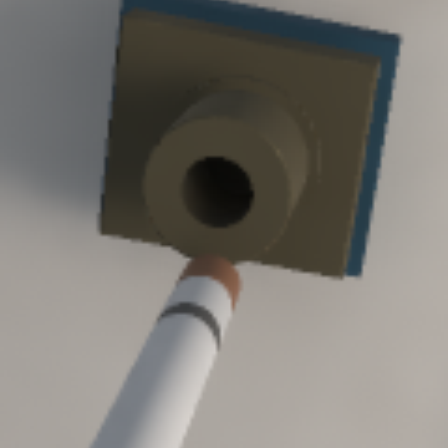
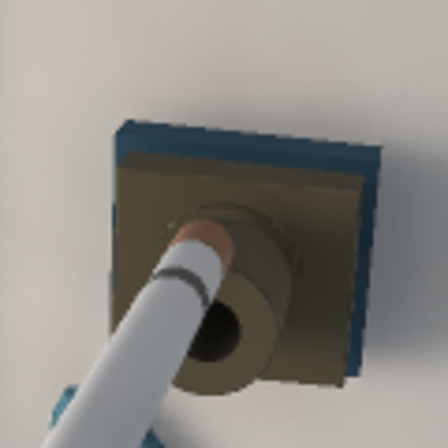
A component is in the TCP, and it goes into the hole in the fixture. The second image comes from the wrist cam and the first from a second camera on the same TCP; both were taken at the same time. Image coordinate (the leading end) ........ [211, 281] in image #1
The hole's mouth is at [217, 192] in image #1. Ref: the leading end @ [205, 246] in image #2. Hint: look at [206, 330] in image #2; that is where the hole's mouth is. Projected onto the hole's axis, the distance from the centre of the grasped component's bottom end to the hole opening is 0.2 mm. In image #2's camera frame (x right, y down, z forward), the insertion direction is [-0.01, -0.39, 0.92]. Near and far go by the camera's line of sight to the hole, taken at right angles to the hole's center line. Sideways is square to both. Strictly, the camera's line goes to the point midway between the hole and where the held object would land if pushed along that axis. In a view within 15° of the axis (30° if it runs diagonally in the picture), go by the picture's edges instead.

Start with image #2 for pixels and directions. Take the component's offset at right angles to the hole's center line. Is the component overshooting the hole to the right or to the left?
left
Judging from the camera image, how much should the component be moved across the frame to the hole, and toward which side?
5.5 mm toward the right
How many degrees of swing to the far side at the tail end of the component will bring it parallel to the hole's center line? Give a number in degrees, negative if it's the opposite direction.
0
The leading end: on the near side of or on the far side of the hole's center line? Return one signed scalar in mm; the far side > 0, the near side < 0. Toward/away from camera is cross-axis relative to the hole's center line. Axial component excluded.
-13.5
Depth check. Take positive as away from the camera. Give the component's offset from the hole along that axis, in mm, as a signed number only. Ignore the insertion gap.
-13.5
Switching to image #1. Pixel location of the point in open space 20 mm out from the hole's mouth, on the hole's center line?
[198, 220]
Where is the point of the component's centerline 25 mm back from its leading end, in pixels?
[190, 327]
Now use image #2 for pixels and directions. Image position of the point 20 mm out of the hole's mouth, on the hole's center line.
[190, 372]
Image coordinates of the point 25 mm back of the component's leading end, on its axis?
[179, 291]
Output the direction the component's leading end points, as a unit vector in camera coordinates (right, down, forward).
[0.01, -0.38, 0.92]
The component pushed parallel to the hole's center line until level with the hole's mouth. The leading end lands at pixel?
[205, 246]
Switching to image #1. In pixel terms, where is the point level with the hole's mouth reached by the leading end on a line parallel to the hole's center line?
[211, 281]
